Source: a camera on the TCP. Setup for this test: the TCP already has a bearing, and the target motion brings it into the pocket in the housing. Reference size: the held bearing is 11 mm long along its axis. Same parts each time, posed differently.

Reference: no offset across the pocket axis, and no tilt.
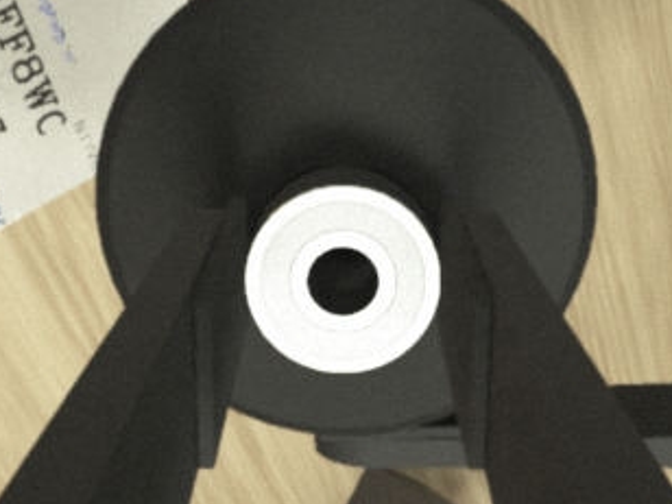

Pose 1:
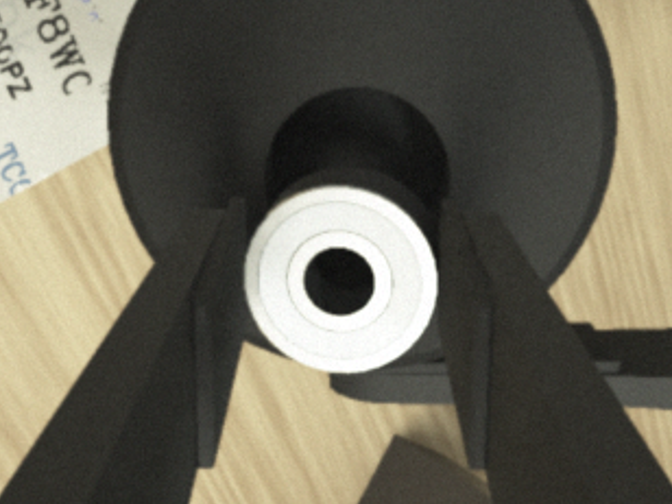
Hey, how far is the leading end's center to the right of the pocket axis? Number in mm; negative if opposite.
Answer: -1
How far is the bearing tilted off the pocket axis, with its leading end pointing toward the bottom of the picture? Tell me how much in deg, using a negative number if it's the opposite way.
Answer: 0
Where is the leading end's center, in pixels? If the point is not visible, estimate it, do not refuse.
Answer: [349, 257]
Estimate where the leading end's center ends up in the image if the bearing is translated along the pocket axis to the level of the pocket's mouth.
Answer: [350, 251]

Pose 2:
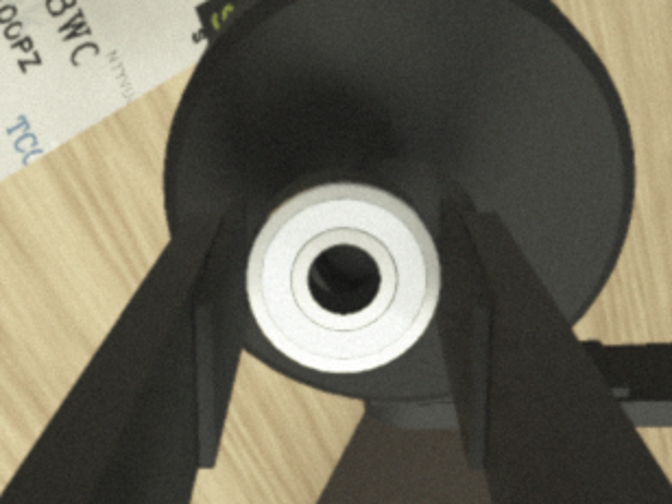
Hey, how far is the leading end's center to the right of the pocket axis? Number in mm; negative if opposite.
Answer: -8
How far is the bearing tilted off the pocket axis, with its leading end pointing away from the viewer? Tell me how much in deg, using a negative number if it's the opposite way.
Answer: 9
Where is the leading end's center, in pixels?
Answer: [341, 259]
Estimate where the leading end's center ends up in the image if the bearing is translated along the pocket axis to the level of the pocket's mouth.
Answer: [341, 223]

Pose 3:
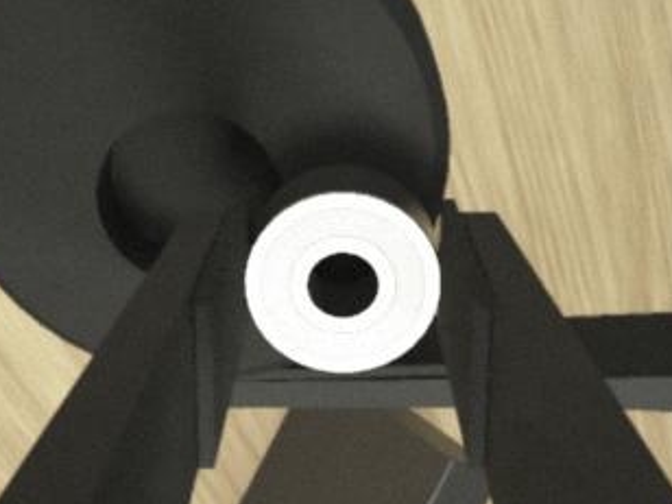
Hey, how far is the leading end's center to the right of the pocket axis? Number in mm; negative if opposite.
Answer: 22
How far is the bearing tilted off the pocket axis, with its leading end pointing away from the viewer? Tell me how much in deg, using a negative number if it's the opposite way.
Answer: 0
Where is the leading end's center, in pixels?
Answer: [343, 252]
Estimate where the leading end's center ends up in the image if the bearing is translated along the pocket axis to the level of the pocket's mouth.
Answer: [343, 247]

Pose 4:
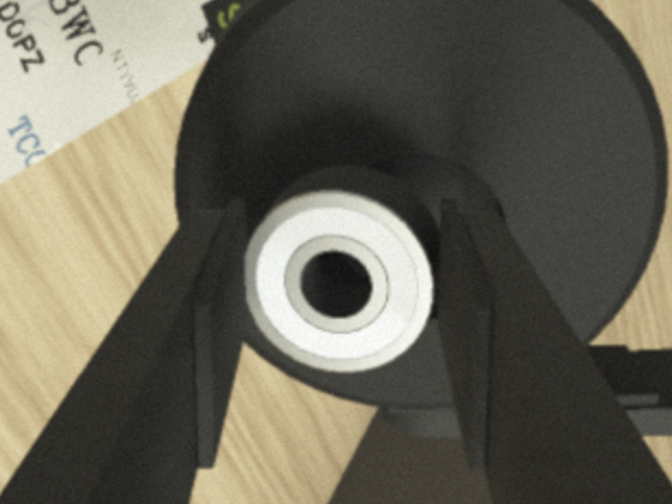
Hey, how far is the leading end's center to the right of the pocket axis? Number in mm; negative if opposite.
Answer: -9
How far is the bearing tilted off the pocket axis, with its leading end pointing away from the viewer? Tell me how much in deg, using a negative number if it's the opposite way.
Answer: 1
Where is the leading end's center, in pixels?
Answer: [351, 253]
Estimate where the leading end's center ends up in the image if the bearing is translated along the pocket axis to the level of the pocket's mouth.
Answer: [351, 237]
